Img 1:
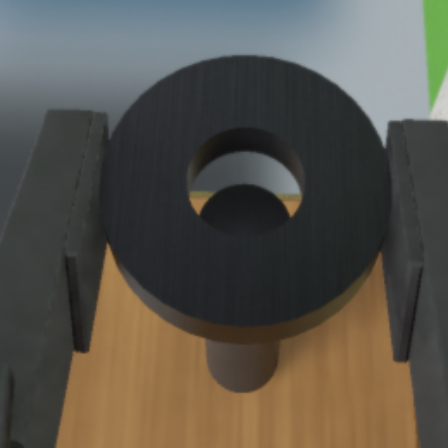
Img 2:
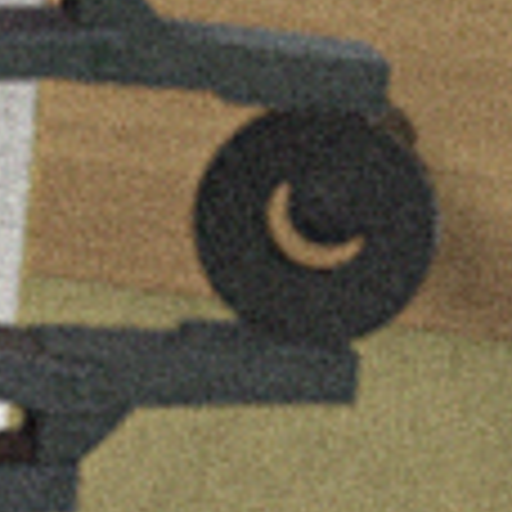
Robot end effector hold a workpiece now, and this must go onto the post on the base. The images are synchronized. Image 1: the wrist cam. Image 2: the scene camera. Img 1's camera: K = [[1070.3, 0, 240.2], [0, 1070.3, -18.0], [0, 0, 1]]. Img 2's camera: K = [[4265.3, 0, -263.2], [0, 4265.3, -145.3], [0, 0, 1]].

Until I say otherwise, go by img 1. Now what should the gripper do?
It's lined up and straight, so push it straight on.
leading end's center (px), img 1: (245, 203)
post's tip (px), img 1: (244, 228)
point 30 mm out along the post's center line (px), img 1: (246, 121)
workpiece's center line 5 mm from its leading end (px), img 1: (245, 186)
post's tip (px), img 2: (327, 206)
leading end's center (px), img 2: (319, 217)
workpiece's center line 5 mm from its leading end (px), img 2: (314, 224)
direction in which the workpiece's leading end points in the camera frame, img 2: [0.27, -0.11, 0.96]
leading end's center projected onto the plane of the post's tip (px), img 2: (327, 206)
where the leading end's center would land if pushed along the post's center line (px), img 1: (244, 228)
